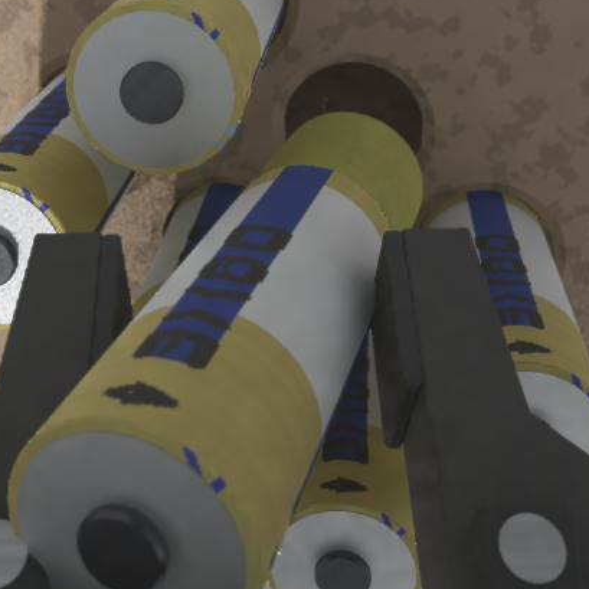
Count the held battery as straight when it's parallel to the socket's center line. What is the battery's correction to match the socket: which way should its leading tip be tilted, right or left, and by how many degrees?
Left, 11.5 degrees
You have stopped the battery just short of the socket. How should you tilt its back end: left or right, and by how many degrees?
Right, 11.5°
